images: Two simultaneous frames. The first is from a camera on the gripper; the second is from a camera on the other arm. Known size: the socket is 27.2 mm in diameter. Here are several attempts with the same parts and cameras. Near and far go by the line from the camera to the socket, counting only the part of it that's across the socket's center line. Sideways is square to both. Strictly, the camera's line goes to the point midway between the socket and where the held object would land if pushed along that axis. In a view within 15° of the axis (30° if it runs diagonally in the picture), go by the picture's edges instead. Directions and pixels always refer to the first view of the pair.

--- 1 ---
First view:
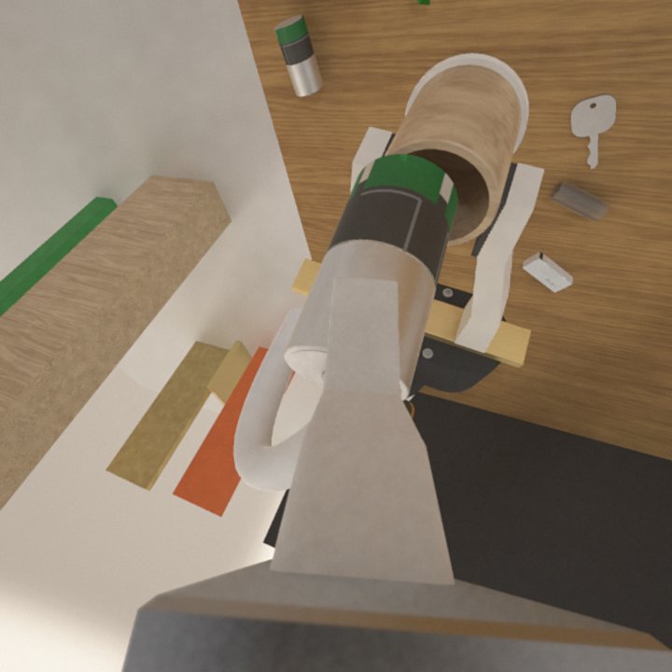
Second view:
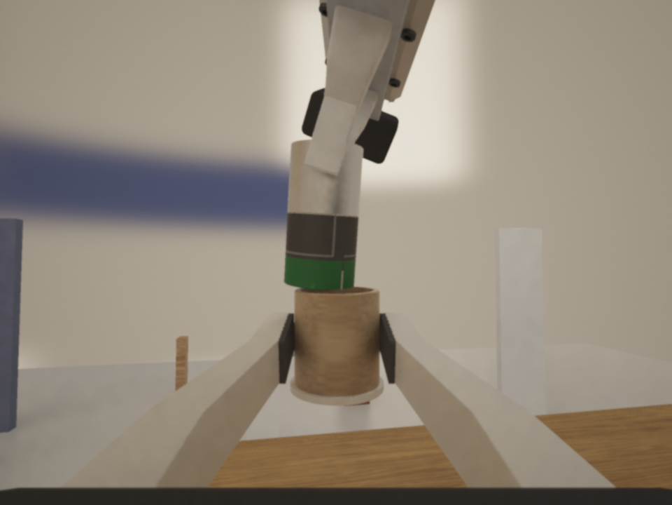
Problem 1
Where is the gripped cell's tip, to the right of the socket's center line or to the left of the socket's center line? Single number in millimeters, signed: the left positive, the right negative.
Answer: 7
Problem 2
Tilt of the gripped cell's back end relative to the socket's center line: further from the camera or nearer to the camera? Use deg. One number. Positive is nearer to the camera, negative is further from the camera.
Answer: -4
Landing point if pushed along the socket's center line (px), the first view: (407, 193)

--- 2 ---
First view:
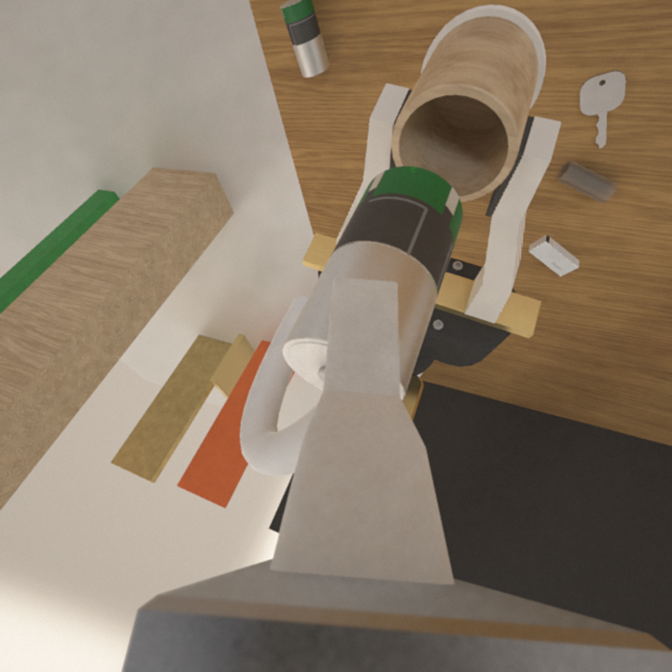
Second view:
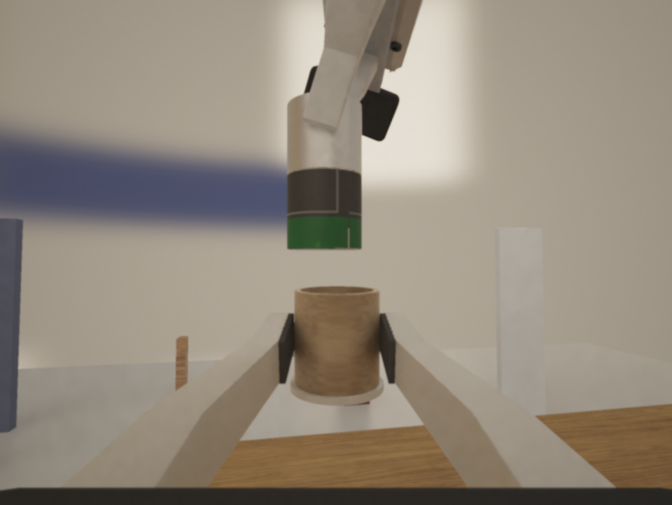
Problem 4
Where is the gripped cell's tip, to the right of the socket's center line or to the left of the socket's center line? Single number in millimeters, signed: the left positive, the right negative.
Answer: 3
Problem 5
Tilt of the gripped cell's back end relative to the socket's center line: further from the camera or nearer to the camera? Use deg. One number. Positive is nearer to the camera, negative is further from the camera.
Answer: 1
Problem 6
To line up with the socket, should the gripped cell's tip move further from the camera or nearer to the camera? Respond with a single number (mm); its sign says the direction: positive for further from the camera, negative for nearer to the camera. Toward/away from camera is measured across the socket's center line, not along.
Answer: -9
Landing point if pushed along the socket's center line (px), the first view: (426, 175)

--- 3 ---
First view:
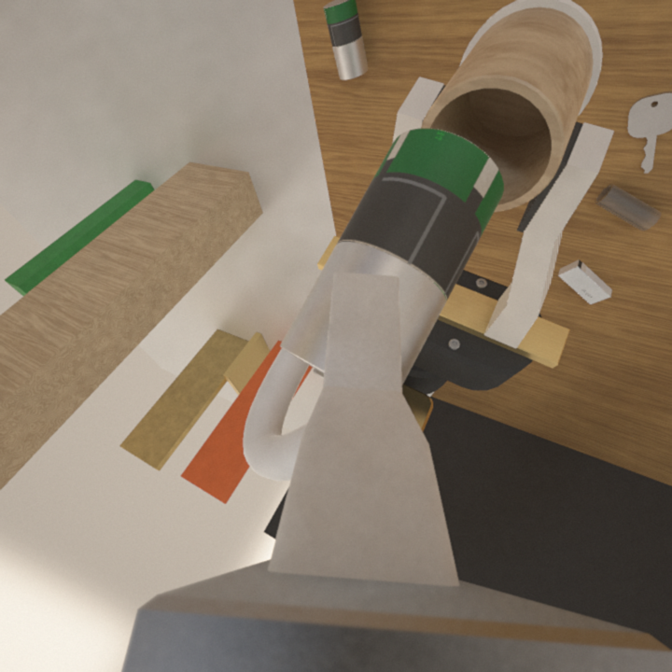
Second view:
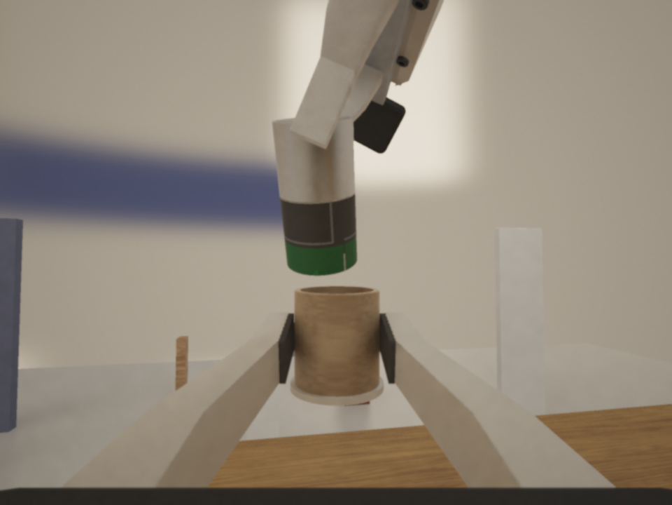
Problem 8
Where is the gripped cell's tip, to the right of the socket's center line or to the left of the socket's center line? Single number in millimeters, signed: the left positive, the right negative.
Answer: 5
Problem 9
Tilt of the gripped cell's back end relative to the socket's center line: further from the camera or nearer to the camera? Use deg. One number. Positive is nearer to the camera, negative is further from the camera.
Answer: -22
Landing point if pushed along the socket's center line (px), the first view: (461, 146)

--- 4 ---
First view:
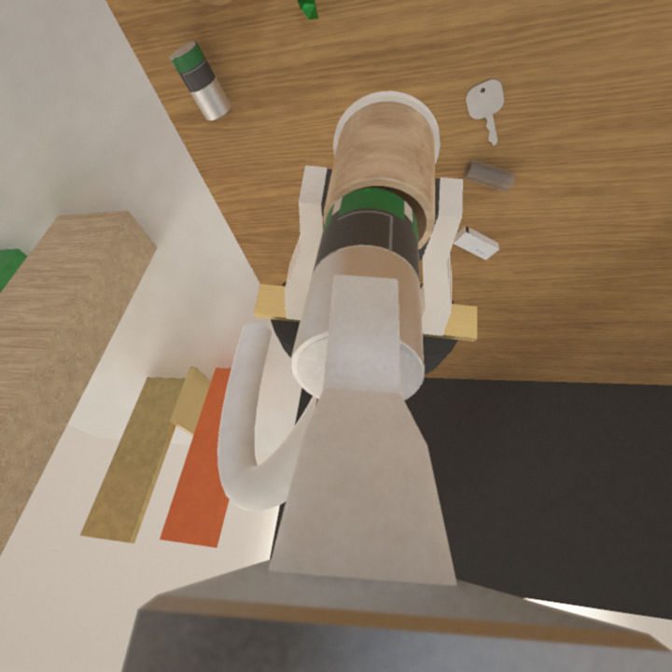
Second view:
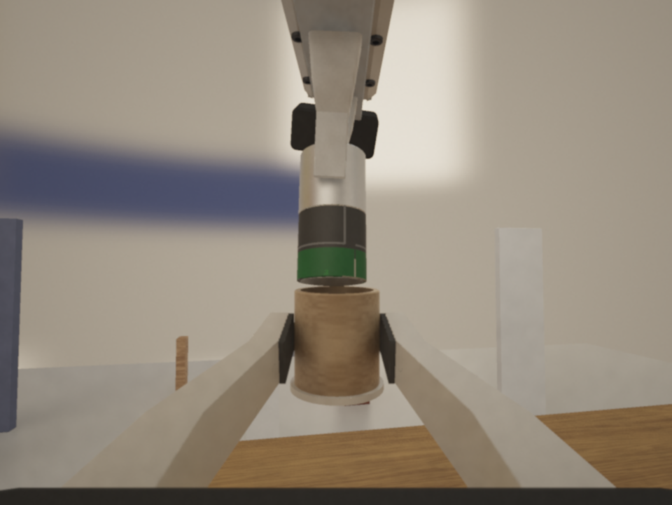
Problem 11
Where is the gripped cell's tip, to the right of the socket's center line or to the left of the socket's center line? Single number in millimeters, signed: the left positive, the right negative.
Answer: 2
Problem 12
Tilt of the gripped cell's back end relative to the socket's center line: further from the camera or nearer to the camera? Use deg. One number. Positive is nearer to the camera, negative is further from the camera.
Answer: 13
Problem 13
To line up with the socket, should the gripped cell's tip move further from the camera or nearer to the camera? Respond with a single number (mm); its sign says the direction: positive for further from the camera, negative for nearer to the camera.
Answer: 0
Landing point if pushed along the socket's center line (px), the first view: (371, 224)

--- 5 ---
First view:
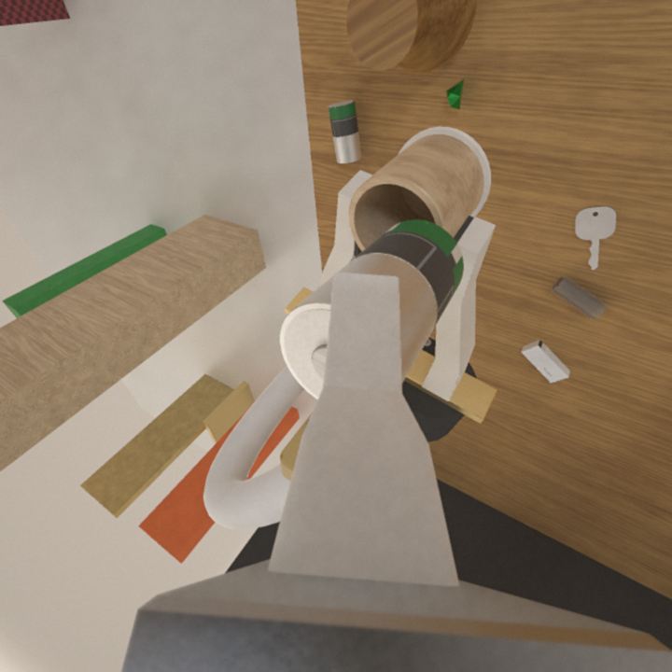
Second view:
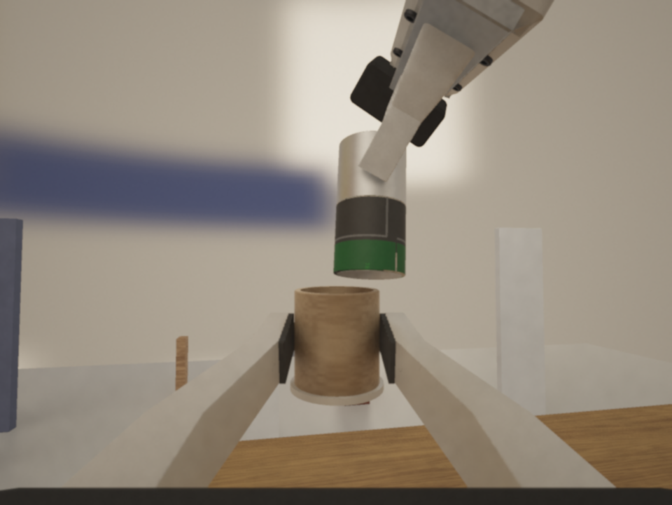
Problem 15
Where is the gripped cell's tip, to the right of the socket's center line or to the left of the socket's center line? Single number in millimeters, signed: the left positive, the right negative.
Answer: -12
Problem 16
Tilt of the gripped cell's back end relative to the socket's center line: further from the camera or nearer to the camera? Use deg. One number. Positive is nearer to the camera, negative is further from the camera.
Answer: 12
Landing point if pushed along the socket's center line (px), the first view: (425, 255)
